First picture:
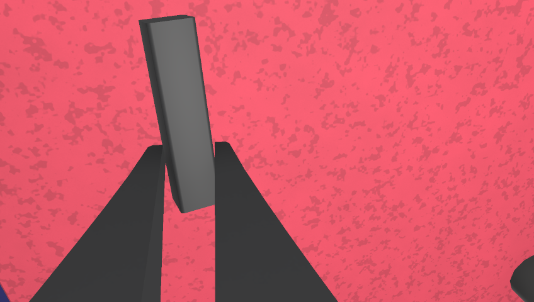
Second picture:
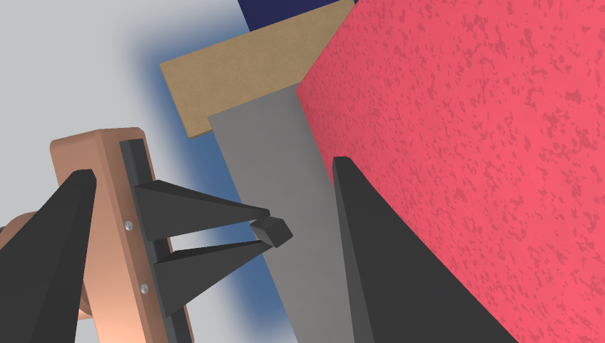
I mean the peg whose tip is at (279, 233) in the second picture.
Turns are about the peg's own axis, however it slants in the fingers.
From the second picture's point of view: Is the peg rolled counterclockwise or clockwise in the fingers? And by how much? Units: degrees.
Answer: Counterclockwise, 20 deg

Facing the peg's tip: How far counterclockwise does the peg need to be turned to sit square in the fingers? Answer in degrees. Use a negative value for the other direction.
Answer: -20
